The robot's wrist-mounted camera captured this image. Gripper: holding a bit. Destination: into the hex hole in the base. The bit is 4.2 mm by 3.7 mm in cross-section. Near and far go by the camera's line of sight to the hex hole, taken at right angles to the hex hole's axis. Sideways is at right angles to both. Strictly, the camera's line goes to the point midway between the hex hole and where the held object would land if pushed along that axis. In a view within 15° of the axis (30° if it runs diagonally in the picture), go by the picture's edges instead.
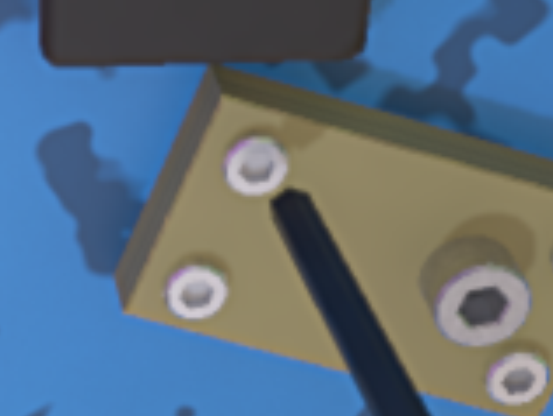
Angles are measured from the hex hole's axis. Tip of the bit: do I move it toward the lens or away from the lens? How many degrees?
Away from the lens, 3°
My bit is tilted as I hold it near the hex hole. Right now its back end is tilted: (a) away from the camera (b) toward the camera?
a
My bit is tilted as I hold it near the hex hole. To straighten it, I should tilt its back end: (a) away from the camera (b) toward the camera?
b
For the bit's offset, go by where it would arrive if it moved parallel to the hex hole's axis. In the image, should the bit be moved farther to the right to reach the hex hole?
Yes
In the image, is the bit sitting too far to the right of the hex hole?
No
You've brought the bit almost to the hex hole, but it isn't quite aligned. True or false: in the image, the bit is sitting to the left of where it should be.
True
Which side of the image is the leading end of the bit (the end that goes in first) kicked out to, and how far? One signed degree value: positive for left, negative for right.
3°
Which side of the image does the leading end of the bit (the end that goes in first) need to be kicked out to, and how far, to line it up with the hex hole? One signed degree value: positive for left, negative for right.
-3°
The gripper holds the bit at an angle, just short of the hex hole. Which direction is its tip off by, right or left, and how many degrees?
Left, 3 degrees
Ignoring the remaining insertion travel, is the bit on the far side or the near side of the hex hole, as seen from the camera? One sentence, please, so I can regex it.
It is on the near side.
